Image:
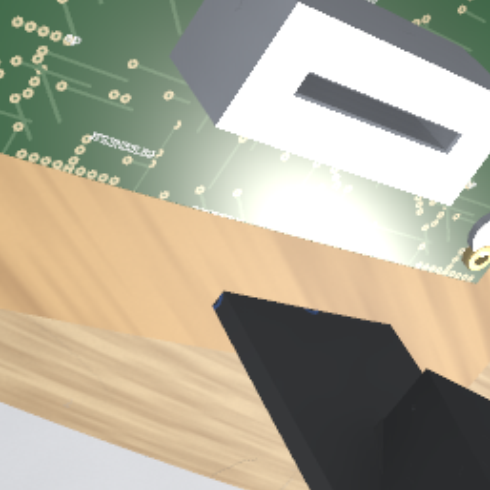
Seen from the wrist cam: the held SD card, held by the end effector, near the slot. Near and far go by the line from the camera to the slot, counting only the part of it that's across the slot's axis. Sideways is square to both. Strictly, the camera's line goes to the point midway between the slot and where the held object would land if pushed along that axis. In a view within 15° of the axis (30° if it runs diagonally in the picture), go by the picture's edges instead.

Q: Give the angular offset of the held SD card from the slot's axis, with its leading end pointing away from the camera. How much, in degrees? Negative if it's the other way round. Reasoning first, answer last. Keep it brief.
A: If it were straight, the held SD card would be seen about 53° from end-on
It's seen about 55° from end-on
Its tail end leans 55 - 53 = 2° away from the camera, so its leading end points towards the camera
Answer: -2
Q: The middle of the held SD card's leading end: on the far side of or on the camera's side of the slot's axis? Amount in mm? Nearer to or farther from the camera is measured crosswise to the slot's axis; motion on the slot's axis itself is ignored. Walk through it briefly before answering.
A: Leading end at (306, 315), slot at (383, 116)
Gap along the axis ≈ 13.0 mm
Pushed straight in, it lands at (255, 236)
Its miss has a component of 20.1 px away from the camera
Scale that way ≈ 6.16 px/mm
Offset = 20.1 / 6.16 = 3.3 mm
Answer: 3.3 mm to the far side
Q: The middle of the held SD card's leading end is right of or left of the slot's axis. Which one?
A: Left
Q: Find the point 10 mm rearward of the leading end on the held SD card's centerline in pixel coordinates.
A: (349, 385)
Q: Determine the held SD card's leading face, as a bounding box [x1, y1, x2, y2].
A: [211, 289, 389, 336]
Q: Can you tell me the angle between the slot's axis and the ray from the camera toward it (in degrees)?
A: 47
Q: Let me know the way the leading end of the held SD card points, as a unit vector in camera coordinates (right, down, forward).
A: [-0.39, -0.56, 0.73]
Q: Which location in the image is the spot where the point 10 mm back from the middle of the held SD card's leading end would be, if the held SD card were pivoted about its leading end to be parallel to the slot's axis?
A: (350, 383)
